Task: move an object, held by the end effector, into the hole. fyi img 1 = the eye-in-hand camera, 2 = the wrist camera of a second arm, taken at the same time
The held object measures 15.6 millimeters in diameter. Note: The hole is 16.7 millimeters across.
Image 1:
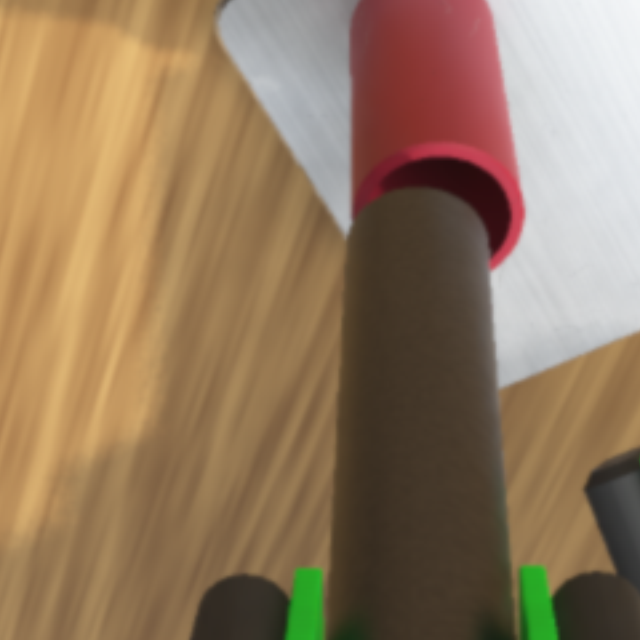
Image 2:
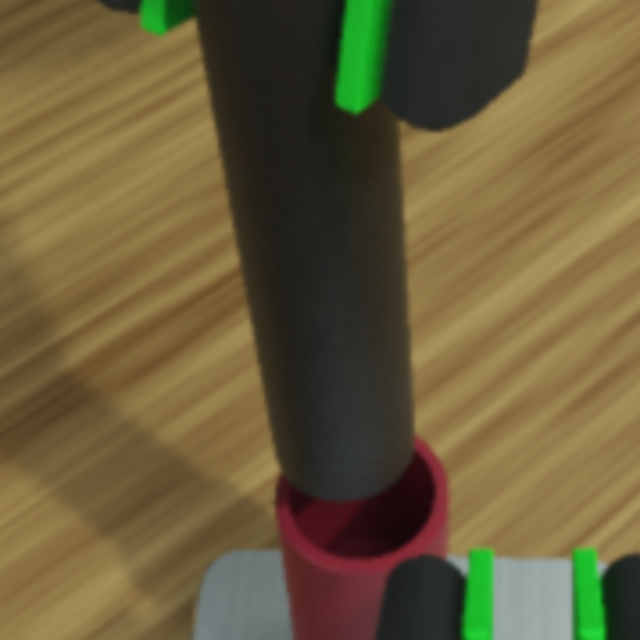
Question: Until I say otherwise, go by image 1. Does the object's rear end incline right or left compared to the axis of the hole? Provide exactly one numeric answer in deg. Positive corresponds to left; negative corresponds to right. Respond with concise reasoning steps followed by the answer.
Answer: Leading end at (416, 248)
50 mm back along its center line: (420, 574)
If it were straight, that would be at (438, 573)
The difference has a component of 17.8 px left
At about 11.75 px/mm, that's 17.8 / 11.75 = 1.5 mm
Its rear end leans asin(1.5 / 50) = 2° that way, so its leading end points right
Final answer: 2
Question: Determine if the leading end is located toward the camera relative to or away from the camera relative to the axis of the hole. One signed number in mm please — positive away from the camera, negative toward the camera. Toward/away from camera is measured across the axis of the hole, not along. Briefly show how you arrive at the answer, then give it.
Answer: Image 1: leading end at (416, 248), hole at (438, 219)
Image 2: leading end at (344, 439), hole at (362, 492)
Let g be the gap along the axis, d the offset away from image 1's camera, and s the offset to the right in image 1
s ≈ -2.6 mm
In image 1 it looks 2.9 mm out along the axis: 0.54 g + 0.84 d + 0.01 s = 2.9
In image 2 it looks 5.9 mm out along the axis: 0.49 g - 0.75 d - 0.44 s = 5.9
Solving: g = 7.6 mm, d = -1.4 mm
Final answer: -1.4
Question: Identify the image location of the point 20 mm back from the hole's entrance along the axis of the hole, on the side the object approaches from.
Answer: (447, 323)
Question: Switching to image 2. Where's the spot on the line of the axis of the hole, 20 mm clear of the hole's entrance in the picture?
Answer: (356, 395)
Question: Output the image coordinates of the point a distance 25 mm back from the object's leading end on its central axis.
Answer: (329, 301)
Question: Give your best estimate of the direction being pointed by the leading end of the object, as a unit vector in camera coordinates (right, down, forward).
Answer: [-0.02, 0.65, 0.76]
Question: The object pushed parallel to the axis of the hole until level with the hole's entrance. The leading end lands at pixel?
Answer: (347, 474)
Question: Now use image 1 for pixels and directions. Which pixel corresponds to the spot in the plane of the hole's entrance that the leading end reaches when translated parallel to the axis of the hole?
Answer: (414, 210)
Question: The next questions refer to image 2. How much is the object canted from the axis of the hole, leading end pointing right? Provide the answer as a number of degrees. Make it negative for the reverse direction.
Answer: 1
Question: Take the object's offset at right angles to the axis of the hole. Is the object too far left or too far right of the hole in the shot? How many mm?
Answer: Left, 1.5 mm
